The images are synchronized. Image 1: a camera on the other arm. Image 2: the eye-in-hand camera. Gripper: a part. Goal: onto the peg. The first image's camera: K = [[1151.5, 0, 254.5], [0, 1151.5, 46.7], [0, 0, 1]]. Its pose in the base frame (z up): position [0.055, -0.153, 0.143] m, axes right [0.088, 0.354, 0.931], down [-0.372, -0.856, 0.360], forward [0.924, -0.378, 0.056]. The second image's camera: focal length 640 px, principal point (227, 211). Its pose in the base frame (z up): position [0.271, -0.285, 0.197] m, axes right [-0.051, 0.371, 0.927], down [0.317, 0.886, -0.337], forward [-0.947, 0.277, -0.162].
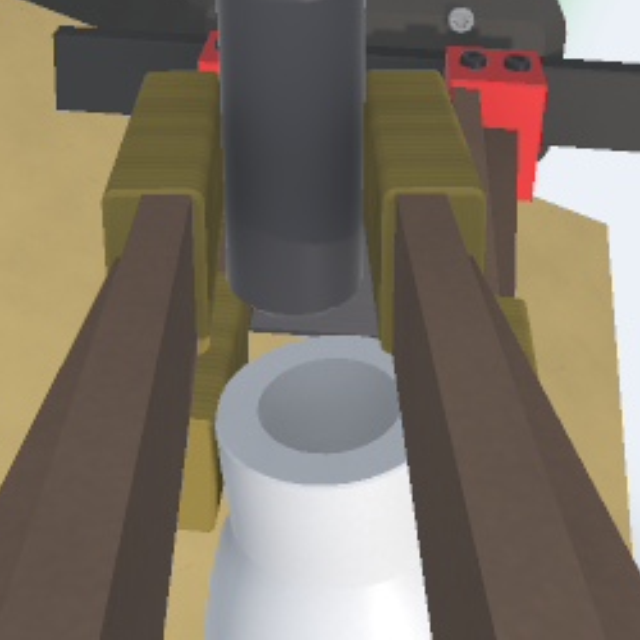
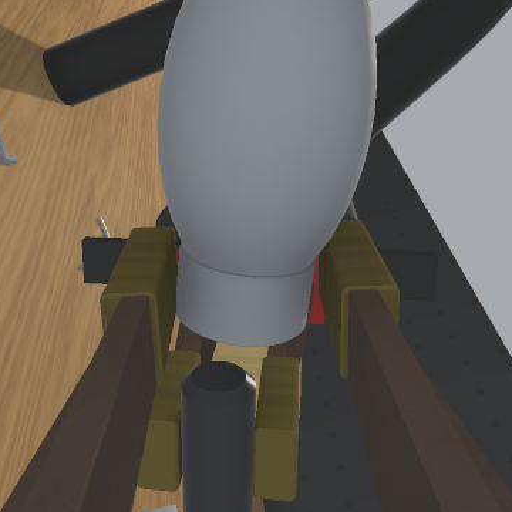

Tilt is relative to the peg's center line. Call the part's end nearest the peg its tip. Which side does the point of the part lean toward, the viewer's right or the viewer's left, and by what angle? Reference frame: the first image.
The viewer's left, 5.6°

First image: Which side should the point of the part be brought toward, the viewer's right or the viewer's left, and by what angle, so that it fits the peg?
The viewer's right, 5.6°

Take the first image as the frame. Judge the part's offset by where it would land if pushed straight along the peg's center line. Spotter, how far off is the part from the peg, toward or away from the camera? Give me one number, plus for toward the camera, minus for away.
+4.7 mm

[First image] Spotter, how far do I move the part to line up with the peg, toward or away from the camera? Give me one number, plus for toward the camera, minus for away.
-4.7 mm
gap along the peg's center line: 11.5 mm
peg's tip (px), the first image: (294, 290)
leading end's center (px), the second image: (240, 312)

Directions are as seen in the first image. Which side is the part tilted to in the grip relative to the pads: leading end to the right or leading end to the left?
left
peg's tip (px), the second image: (218, 375)
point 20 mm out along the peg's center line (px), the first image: (296, 435)
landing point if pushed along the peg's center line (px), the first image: (329, 315)
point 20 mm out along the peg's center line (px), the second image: (218, 282)
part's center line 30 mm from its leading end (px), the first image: (353, 607)
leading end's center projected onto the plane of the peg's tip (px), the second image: (239, 363)
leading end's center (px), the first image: (329, 403)
